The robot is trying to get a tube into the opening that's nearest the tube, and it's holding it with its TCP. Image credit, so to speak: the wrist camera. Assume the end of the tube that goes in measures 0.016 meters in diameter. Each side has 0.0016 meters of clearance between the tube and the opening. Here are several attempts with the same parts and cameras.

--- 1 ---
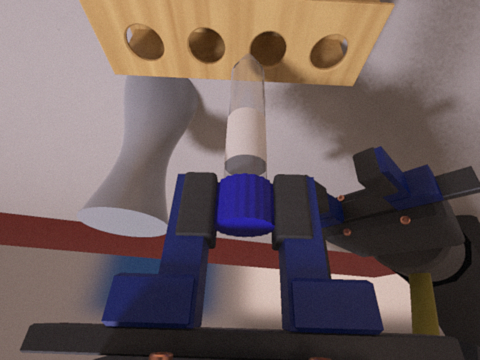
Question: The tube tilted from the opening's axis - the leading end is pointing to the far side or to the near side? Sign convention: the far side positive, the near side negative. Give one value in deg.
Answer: 0
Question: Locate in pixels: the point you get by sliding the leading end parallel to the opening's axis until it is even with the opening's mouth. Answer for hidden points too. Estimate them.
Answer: (248, 51)

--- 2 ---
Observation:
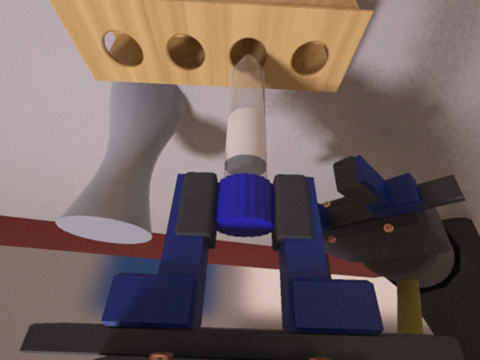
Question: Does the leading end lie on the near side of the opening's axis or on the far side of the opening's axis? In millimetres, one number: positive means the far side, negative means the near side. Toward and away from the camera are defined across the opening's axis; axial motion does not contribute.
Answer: 0.0
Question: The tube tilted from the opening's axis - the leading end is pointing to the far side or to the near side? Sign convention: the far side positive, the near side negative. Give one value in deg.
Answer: 0
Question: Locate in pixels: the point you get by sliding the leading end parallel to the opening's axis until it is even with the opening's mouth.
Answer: (248, 57)

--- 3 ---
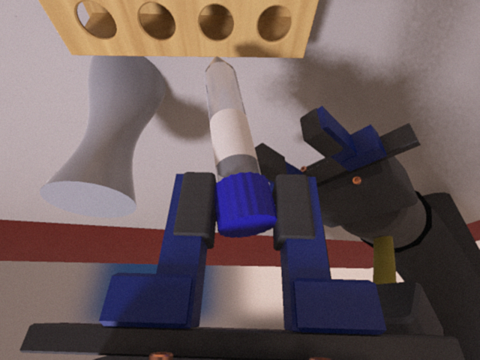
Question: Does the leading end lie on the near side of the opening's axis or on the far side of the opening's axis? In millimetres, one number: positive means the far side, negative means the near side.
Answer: 5.0
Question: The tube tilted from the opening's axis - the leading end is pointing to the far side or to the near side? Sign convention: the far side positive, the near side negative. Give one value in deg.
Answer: 1
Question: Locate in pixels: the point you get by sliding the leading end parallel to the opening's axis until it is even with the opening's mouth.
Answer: (217, 34)

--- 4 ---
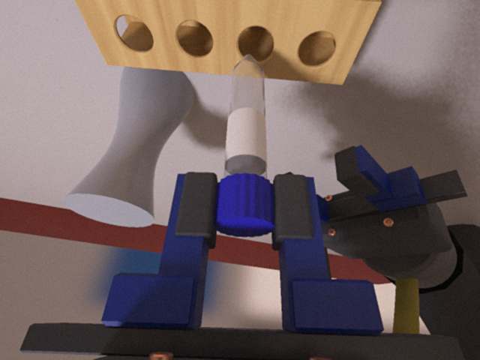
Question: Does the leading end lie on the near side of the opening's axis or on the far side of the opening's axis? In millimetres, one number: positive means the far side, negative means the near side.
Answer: 2.2
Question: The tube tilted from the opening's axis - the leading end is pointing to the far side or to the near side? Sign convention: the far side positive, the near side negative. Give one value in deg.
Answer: 0
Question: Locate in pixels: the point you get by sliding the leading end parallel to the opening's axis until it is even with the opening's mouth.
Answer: (249, 49)

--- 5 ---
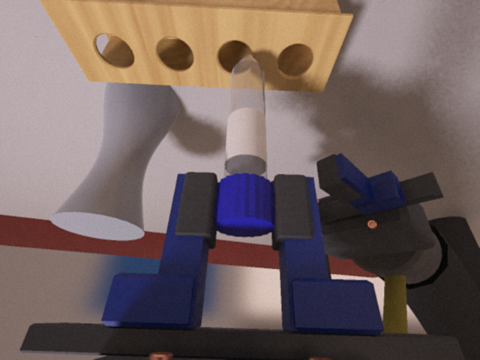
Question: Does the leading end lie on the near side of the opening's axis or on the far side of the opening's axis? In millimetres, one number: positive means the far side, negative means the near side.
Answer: -3.4
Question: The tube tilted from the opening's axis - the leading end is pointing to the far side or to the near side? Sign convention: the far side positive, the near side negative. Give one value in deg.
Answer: 0
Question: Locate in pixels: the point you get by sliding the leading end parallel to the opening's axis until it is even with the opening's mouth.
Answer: (248, 54)
